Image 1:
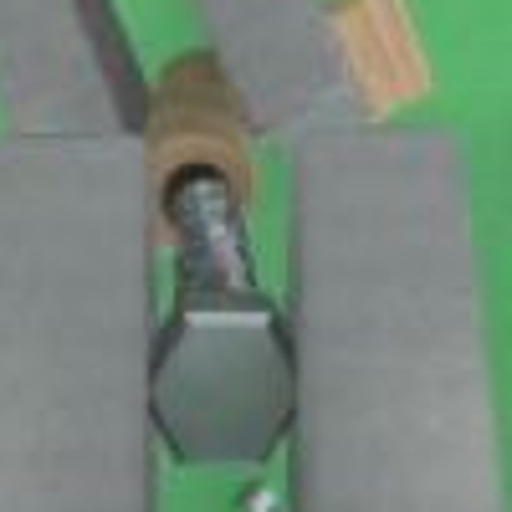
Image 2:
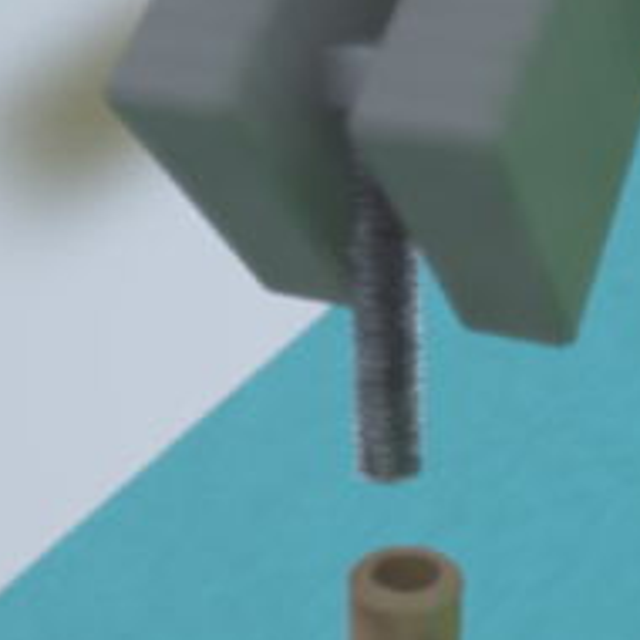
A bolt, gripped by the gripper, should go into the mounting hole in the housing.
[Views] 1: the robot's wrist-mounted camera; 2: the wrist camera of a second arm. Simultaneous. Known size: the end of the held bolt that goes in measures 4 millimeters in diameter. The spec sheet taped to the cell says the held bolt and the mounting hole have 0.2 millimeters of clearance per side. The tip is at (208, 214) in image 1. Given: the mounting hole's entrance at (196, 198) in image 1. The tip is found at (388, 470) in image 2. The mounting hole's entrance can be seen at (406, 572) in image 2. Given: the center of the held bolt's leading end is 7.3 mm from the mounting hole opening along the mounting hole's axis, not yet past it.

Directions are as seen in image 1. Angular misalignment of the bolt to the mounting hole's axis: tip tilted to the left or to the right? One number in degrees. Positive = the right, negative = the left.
-2
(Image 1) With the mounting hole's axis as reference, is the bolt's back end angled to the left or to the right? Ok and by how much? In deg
Right, 2°
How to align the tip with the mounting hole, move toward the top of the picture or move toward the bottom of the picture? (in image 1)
Down
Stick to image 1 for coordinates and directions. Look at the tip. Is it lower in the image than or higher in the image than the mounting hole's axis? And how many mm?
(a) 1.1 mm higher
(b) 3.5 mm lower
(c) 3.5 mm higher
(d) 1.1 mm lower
a
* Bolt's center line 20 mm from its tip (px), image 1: (221, 351)
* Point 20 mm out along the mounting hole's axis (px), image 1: (190, 315)
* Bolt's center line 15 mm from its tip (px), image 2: (385, 221)
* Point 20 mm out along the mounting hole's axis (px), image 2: (413, 261)
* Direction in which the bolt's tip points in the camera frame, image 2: [-0.02, 0.94, 0.34]
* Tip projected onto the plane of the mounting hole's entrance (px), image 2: (387, 578)
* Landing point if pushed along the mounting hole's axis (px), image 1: (208, 178)
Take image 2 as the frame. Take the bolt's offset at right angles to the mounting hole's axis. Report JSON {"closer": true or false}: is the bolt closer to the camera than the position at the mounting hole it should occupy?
{"closer": true}
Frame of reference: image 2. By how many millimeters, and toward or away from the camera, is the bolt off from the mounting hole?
0.7 mm toward the camera.
